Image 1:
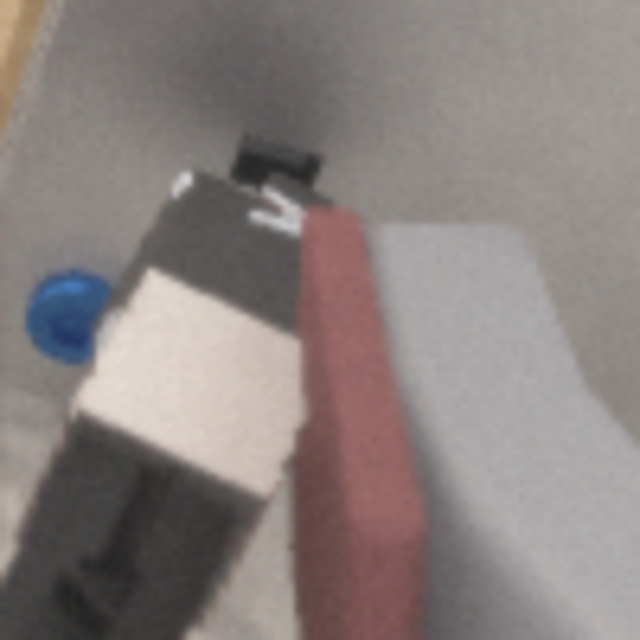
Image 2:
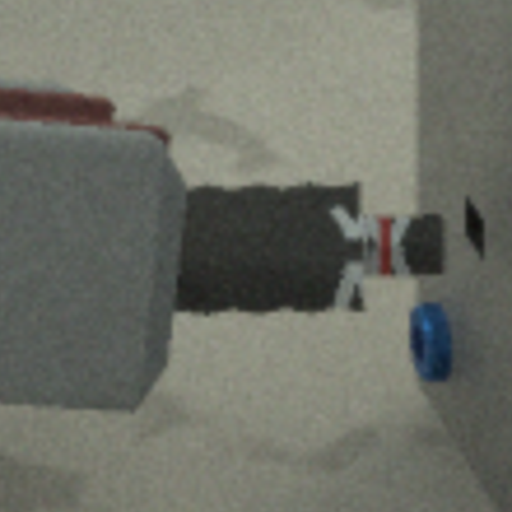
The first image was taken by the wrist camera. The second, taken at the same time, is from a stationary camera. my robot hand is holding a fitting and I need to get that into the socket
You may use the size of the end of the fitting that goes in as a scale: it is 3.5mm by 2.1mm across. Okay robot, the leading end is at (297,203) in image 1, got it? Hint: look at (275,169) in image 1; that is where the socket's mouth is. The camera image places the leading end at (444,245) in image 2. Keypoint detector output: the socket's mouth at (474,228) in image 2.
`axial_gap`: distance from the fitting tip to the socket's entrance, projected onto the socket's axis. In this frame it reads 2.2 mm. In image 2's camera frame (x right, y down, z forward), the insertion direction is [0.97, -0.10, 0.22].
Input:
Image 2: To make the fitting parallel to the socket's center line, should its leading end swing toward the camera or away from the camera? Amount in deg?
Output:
Away, 13°
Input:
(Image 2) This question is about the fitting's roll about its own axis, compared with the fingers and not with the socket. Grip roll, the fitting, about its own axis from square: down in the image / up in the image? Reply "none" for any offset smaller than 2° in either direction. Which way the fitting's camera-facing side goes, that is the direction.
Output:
Down
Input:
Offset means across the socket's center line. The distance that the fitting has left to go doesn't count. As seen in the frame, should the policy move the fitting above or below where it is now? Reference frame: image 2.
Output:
Above
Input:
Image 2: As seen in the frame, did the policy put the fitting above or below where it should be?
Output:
Below
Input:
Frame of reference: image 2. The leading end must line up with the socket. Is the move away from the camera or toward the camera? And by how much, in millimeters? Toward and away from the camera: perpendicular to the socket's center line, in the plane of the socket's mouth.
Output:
Away, 1 mm
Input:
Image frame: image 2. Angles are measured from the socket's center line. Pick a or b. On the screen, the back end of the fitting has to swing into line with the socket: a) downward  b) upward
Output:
a
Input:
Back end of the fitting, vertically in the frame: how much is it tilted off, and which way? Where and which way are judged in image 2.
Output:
6°, up
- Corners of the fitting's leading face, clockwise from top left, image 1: (272,169), (338,201), (321,236), (256,204)
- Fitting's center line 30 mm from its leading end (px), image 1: (136,526)
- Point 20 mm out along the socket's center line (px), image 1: (290,395)
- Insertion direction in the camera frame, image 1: [0.01, -0.48, 0.88]
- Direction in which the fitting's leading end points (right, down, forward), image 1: [0.25, -0.40, 0.88]
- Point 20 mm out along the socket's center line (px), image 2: (146,268)
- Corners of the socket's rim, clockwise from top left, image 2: (465,194), (484,222), (484,262), (464,233)
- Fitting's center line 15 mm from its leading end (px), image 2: (189,249)
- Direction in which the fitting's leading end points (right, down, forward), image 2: [1.00, -0.02, -0.03]
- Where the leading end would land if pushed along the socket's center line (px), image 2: (480,240)
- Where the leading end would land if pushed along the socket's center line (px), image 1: (295,181)
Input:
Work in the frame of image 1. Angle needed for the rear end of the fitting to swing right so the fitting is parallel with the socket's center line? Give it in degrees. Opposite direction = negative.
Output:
+14
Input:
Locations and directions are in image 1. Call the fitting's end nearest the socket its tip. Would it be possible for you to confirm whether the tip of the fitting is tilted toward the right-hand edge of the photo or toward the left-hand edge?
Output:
It is tilted toward the right-hand edge.
